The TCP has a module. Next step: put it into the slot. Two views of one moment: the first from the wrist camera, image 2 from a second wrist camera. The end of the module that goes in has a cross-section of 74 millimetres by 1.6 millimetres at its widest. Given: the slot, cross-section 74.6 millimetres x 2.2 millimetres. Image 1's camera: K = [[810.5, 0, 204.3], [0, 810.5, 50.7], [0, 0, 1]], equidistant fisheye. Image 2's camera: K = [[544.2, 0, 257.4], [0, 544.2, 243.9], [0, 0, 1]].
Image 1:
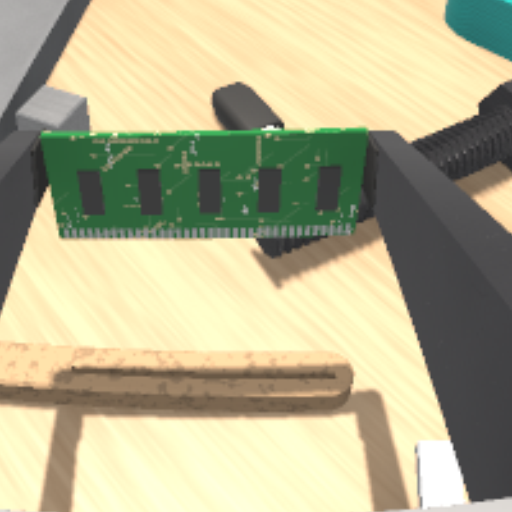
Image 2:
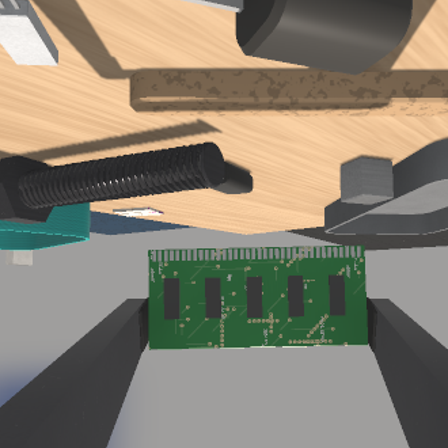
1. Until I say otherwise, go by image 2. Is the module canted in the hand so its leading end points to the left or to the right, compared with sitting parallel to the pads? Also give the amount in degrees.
left, 1°

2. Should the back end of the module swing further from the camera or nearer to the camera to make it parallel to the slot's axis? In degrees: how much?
nearer, 1°

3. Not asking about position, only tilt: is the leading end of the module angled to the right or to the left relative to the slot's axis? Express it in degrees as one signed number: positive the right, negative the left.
-1

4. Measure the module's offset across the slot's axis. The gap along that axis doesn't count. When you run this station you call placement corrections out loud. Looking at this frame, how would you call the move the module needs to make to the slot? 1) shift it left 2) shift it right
2

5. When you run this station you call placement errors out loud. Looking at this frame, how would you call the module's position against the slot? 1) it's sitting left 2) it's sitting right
1

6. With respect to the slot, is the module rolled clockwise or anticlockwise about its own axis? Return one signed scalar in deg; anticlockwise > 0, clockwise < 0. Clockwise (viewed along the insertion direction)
2

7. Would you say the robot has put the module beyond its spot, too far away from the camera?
Yes

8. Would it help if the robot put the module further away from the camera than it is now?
No
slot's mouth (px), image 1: (202,375)
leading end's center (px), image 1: (206,237)
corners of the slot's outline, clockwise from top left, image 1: (75,366), (332,372), (332,378), (74,373)
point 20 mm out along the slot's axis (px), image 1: (202,335)
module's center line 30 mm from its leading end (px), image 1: (204,145)
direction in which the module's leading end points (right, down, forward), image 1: [0.02, 0.83, 0.55]
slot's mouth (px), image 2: (259,107)
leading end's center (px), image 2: (256,247)
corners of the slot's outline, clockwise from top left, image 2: (148,106), (369,106), (367,109), (149,108)
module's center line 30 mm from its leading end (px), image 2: (258,335)
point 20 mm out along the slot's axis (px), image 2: (260,167)
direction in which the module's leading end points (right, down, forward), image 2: [-0.02, -1.00, 0.09]
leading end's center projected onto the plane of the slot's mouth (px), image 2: (255,120)
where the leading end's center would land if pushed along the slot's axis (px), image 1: (208,339)

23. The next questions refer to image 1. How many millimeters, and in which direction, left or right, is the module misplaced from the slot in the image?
2 mm, right

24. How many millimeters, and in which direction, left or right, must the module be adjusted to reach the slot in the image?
2 mm, left
